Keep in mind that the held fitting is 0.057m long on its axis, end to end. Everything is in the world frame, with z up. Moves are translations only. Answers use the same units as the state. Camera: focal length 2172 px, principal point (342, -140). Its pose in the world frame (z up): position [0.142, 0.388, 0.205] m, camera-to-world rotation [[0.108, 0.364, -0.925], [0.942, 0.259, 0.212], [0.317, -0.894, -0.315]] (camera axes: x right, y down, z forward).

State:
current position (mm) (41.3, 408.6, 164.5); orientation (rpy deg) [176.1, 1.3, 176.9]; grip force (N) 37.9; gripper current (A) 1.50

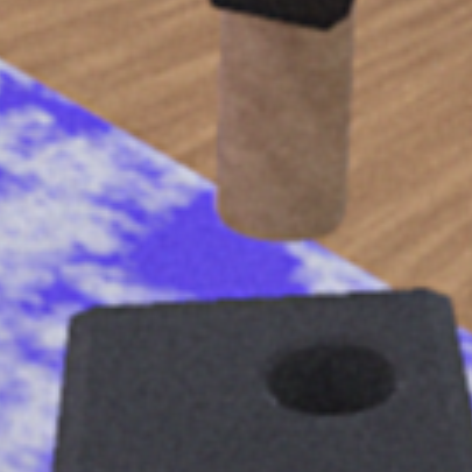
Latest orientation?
[176.1, 1.3, 176.9]
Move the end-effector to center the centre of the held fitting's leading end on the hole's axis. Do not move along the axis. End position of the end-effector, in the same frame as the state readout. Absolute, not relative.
(41.2, 410.9, 165.3)
